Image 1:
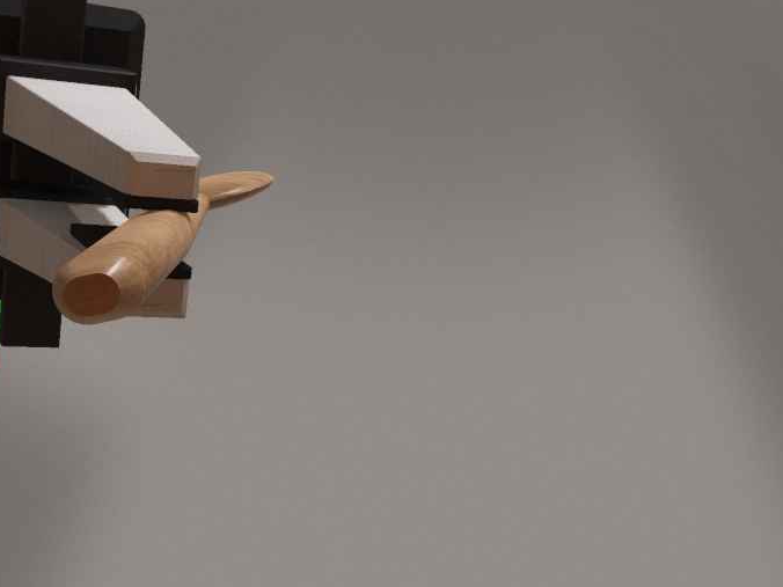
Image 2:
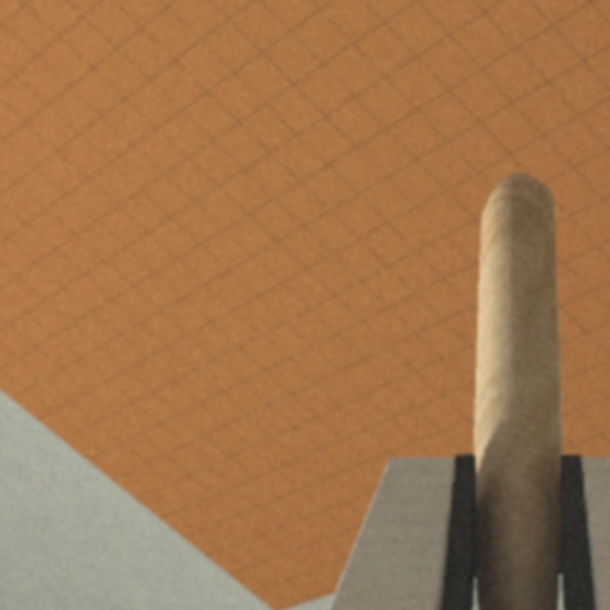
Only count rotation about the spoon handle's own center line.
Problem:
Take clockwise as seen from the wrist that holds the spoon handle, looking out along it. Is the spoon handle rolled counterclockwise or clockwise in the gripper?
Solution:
clockwise
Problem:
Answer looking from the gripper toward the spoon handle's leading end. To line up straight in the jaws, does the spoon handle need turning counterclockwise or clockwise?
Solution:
counterclockwise
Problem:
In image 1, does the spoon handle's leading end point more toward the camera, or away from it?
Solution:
toward
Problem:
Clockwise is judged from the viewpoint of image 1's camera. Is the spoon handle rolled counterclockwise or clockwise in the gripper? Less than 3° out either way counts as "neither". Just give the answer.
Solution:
counterclockwise
